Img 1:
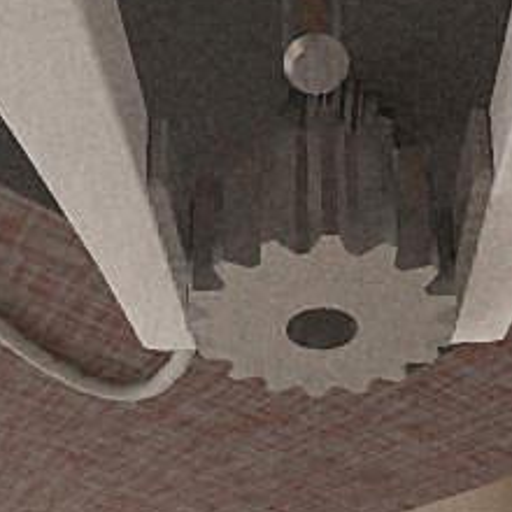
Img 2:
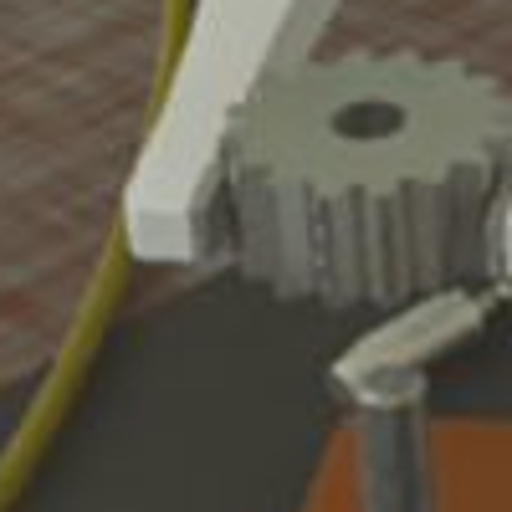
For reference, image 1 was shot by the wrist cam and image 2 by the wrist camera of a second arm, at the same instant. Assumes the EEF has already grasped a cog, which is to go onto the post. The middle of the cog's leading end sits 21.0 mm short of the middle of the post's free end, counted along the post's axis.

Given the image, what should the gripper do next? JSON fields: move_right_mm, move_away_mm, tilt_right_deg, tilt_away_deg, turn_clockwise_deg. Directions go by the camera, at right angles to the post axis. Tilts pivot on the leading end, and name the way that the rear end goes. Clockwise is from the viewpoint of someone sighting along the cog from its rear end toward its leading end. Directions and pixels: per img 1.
{"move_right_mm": -0.1, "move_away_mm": 0.0, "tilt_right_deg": 0, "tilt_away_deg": 0, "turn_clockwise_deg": 0}
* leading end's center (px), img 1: (319, 218)
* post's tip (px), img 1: (316, 71)
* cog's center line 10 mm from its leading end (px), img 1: (321, 293)
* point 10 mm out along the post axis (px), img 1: (317, 139)
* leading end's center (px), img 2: (377, 229)
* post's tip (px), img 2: (389, 378)
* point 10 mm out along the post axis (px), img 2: (383, 309)
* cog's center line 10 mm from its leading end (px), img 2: (371, 155)
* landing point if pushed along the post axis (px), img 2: (389, 378)
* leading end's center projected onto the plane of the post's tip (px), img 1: (316, 71)
